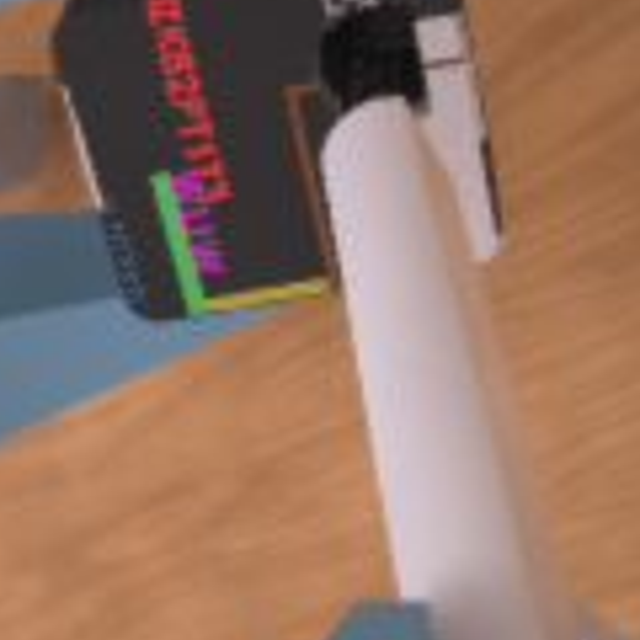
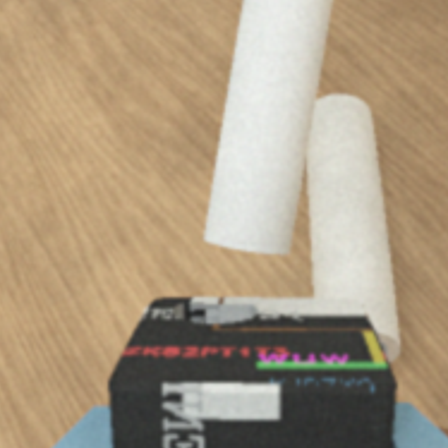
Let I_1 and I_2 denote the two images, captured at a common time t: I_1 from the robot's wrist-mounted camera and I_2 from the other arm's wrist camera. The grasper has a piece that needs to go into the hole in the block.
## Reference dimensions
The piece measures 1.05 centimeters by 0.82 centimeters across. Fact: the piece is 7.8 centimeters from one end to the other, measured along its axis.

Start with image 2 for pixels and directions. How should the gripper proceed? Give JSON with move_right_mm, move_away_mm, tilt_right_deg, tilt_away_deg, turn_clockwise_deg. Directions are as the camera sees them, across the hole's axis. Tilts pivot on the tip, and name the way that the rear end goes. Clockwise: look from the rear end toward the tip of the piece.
{"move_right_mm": -3.9, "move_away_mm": 0.3, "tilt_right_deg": -9, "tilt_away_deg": -5, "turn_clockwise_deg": 17}
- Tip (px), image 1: (392, 157)
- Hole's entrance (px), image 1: (383, 68)
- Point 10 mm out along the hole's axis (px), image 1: (384, 119)
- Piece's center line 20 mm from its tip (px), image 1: (432, 323)
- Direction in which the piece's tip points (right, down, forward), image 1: [-0.15, -0.66, 0.73]
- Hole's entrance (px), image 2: (215, 310)
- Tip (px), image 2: (246, 245)
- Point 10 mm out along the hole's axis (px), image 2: (214, 231)
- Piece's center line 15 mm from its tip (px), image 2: (267, 123)
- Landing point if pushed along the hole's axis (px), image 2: (246, 310)
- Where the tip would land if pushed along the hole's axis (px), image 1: (391, 113)
